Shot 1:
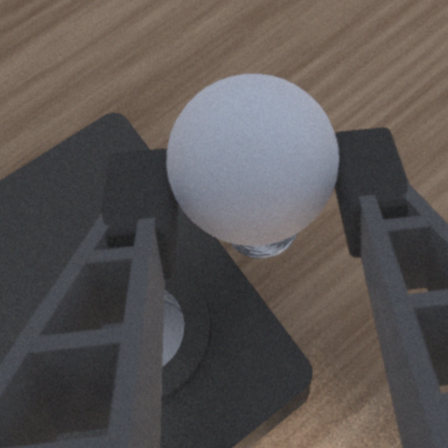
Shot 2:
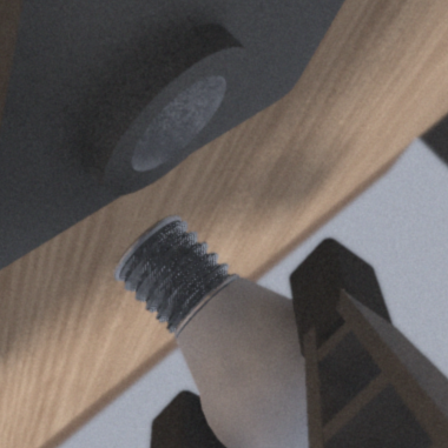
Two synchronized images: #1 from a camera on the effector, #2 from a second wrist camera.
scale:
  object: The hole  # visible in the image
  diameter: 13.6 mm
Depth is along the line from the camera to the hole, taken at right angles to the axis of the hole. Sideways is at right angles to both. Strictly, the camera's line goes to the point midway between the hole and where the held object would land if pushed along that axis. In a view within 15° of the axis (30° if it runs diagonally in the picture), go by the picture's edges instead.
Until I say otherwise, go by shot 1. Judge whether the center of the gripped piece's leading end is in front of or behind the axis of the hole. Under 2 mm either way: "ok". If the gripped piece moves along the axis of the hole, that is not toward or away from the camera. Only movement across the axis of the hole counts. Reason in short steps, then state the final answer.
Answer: Shot 1: leading end at [261, 223], hole at [138, 328]
Shot 2: leading end at [145, 245], hole at [179, 124]
Let g be the gap along the axis, d the offset away from shot 1's camera, and s the offset to the right in shot 1
s ≈ 22.7 mm
In shot 1 it looks -0.2 mm out along the axis: 0.26 g + 0.91 d - 0.33 s = -0.2
In shot 2 it looks 7.6 mm out along the axis: 0.95 g + 0.26 d + 0.18 s = 7.6
Solving: g = 1.6 mm, d = 7.5 mm
So: Behind

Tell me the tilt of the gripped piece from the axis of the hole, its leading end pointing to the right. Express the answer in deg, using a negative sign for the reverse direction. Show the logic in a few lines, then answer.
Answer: Leading end at [261, 223]
30 mm back along its center line: [251, 144]
If it were straight, that would be at [253, 144]
The difference has a component of 1.8 px to the left
At about 8.17 px/mm, that's 1.8 / 8.17 = 0.2 mm
Its rear end leans asin(0.2 / 30) = 0° that way
So: 0
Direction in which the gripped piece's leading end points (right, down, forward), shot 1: [-0.03, 0.43, 0.90]
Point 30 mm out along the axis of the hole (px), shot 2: [379, 324]
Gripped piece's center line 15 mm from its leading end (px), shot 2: [226, 326]
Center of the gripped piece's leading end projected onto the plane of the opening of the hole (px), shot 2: [137, 236]
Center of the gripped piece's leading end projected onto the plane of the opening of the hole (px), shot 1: [261, 226]
